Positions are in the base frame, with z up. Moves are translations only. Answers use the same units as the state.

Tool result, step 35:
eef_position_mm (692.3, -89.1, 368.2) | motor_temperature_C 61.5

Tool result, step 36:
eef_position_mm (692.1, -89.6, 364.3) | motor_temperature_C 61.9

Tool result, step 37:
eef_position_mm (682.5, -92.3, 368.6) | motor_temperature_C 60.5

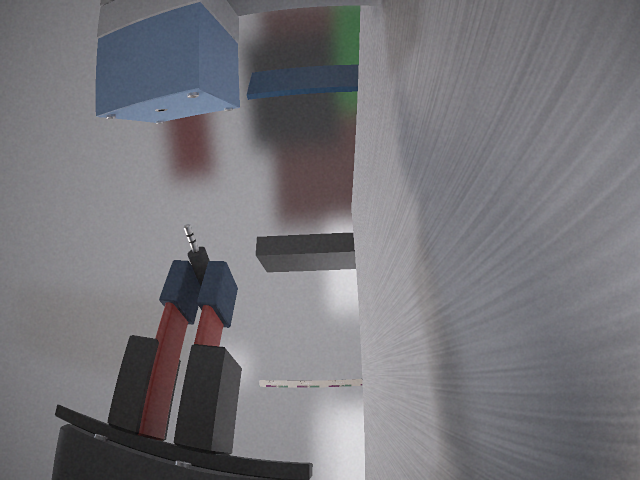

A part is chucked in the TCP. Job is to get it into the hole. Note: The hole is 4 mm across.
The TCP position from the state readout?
(682.5, -92.3, 368.6)
